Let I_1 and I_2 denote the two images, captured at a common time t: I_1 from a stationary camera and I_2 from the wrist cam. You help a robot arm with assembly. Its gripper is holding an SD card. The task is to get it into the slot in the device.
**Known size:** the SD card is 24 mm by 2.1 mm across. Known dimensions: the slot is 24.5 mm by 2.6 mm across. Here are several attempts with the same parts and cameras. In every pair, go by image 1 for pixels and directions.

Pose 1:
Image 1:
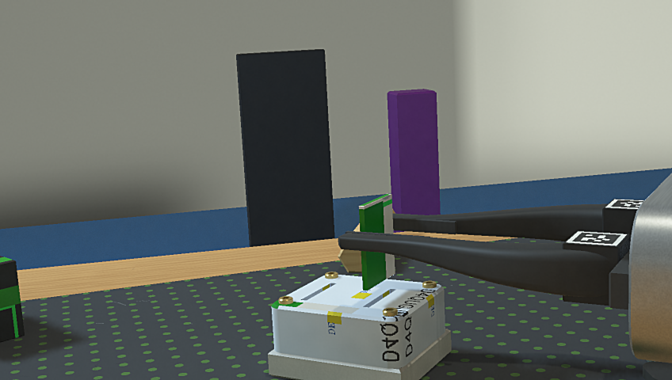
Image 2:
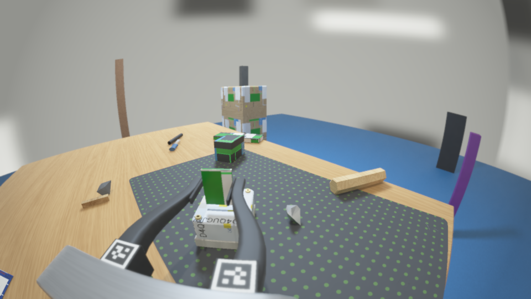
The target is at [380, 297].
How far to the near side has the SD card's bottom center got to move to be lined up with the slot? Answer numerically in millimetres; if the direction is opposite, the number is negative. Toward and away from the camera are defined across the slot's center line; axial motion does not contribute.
0.0
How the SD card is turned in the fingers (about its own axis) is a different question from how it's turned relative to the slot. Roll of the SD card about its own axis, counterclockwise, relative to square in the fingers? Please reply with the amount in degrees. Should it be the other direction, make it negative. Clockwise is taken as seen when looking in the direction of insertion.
0.0
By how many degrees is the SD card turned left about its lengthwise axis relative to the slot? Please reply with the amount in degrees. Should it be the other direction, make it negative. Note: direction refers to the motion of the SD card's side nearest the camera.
0.0
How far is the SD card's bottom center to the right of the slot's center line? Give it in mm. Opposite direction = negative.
0.0
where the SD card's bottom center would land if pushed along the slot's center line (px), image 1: [380, 297]

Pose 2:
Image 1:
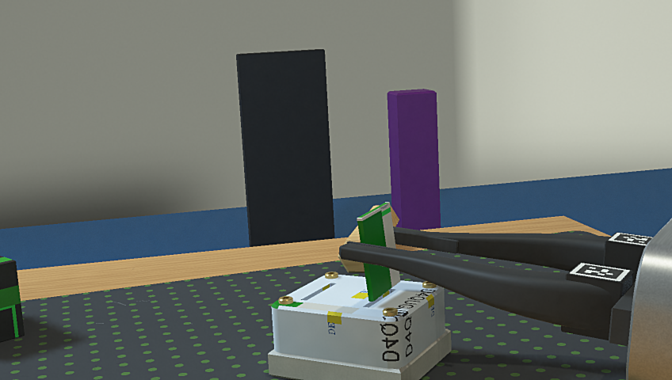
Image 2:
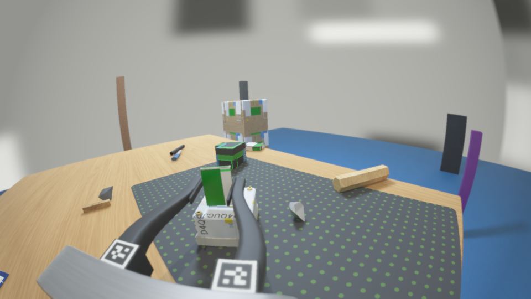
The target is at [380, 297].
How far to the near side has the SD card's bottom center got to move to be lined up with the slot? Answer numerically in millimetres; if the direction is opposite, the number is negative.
-1.1
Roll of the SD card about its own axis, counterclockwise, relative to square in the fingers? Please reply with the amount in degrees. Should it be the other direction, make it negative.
-0.4
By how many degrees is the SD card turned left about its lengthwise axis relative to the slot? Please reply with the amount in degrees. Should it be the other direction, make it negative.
0.0
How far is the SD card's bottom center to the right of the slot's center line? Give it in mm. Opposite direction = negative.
2.0
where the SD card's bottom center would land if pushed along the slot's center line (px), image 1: [385, 298]

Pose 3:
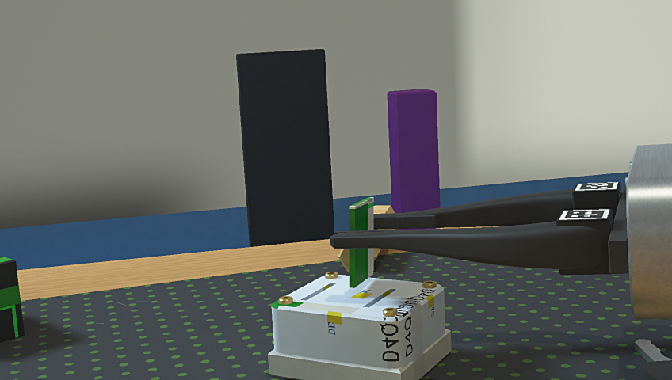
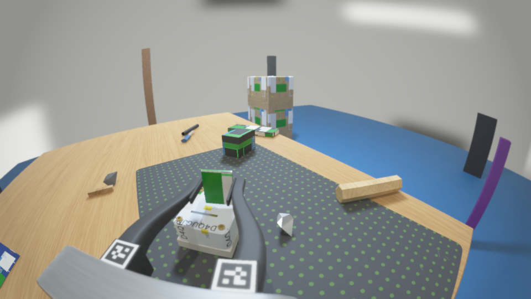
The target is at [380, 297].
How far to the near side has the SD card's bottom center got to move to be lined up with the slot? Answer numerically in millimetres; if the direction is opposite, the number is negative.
14.4
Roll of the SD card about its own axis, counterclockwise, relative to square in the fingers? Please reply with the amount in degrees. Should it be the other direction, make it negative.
0.0
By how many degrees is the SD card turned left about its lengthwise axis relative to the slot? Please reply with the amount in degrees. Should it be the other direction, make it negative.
-8.8
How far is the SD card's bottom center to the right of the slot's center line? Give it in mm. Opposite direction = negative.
-6.8
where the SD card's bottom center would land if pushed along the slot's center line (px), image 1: [362, 287]
